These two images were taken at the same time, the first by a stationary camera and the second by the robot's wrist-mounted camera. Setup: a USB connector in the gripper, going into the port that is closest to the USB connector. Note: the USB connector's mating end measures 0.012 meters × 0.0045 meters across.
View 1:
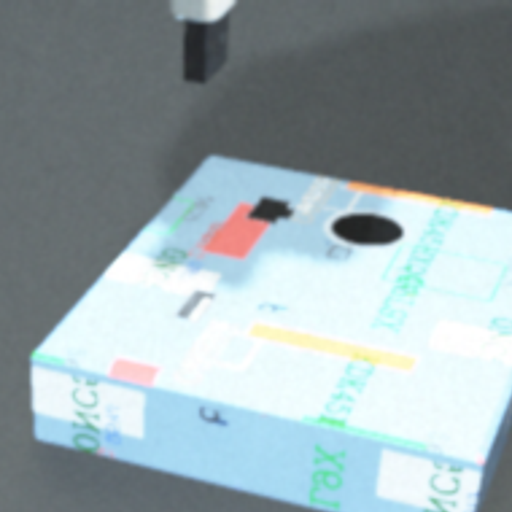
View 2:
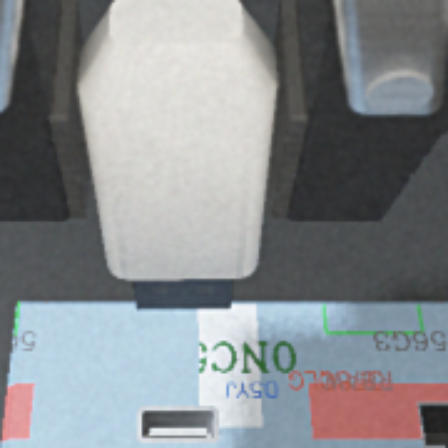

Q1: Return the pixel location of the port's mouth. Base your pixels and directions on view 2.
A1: (178, 424)
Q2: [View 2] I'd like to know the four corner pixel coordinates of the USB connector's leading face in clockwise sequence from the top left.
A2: (137, 279), (230, 278), (231, 310), (136, 311)
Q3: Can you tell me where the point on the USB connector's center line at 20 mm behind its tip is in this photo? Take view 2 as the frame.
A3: (181, 211)
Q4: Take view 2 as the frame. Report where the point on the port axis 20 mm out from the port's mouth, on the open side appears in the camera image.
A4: (178, 379)
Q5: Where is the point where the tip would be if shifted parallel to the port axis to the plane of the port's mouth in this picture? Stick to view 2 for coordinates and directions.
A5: (182, 423)
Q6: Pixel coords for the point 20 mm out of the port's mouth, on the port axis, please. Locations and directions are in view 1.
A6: (199, 215)
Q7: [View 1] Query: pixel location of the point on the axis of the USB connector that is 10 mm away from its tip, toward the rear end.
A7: (207, 16)
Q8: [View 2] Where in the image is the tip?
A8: (183, 294)
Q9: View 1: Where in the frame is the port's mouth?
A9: (196, 305)
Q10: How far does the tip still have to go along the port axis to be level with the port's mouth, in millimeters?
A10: 48.2 mm
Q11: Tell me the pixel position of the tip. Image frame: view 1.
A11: (205, 71)
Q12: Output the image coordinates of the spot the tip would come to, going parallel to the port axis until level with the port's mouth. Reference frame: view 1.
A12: (196, 303)
